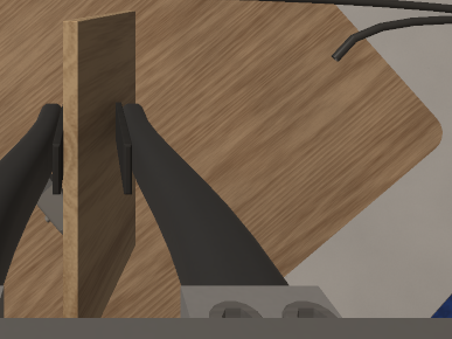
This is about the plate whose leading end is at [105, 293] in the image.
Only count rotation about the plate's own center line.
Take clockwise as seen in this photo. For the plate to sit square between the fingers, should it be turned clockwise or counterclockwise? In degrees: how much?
Counterclockwise, 19°
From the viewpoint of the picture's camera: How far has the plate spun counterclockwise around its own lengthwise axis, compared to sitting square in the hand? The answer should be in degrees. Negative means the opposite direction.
-19
